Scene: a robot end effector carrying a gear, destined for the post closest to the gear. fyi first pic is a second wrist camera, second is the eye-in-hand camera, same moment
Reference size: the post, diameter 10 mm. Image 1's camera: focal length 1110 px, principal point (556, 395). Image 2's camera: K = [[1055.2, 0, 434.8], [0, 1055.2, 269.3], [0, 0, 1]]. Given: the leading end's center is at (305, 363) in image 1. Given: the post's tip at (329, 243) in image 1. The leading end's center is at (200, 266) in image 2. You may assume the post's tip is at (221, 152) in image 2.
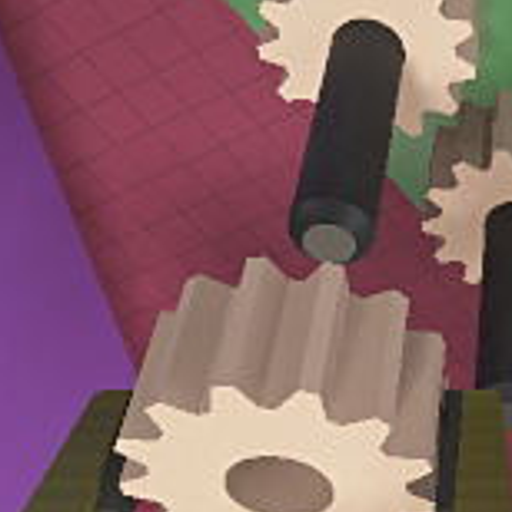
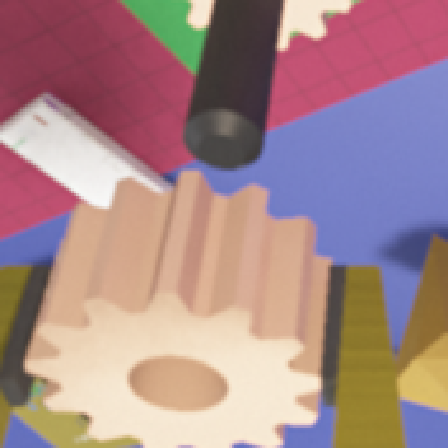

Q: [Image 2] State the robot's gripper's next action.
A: It's lined up and straight, so guide it straight on.
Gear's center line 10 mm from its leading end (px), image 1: (289, 439)
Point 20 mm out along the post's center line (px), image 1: (302, 375)
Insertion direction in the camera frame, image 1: [0.00, -0.76, 0.65]
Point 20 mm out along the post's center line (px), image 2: (197, 277)
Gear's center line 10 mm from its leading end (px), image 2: (186, 338)
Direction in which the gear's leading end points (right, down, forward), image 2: [-0.01, -0.76, 0.65]
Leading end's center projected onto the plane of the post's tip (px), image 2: (221, 152)
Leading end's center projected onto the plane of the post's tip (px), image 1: (329, 243)
